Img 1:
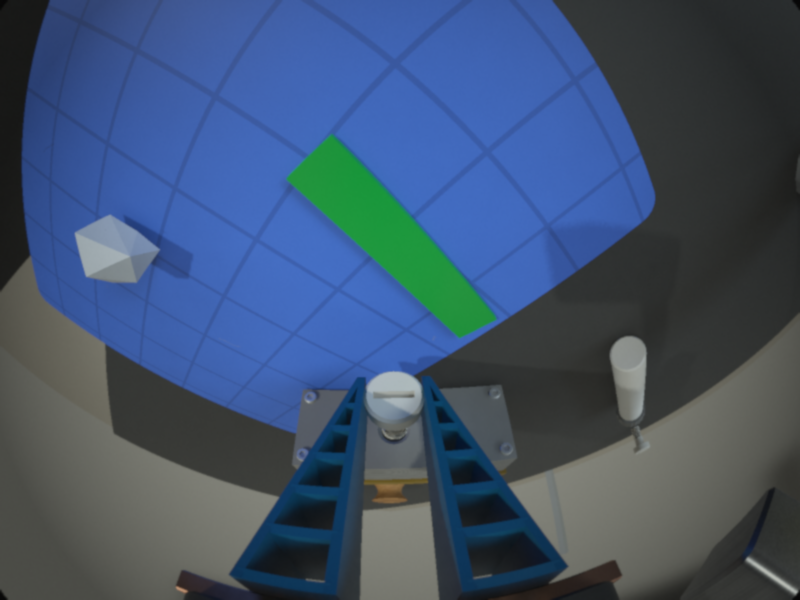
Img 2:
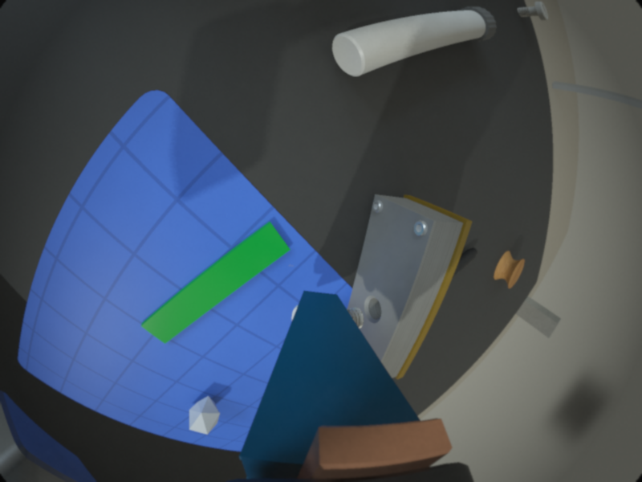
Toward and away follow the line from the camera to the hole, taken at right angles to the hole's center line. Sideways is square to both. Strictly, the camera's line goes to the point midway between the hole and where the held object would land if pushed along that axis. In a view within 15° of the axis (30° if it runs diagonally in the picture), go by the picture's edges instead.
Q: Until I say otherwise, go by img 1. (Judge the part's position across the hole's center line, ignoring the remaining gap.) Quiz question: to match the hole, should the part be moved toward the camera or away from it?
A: Away from it

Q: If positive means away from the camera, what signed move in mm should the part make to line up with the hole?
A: +4.6 mm
